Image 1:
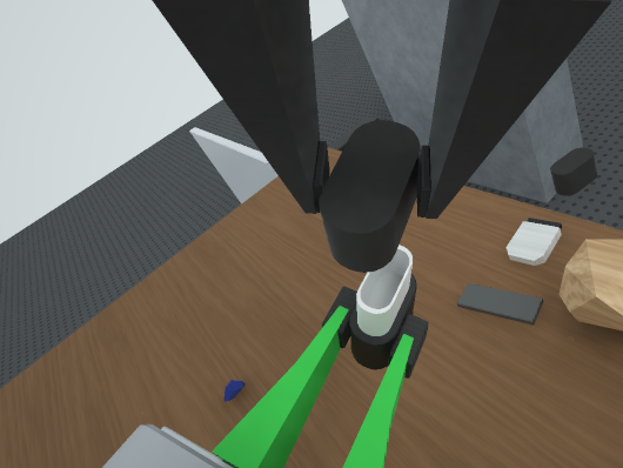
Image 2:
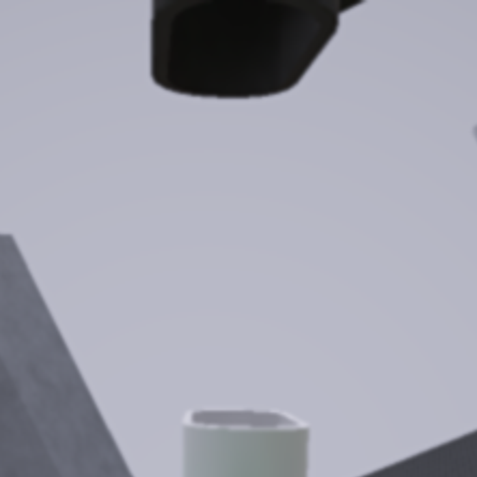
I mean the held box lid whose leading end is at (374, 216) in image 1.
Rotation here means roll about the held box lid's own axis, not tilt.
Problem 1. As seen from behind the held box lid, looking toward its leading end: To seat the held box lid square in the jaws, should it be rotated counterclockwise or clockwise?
Counterclockwise
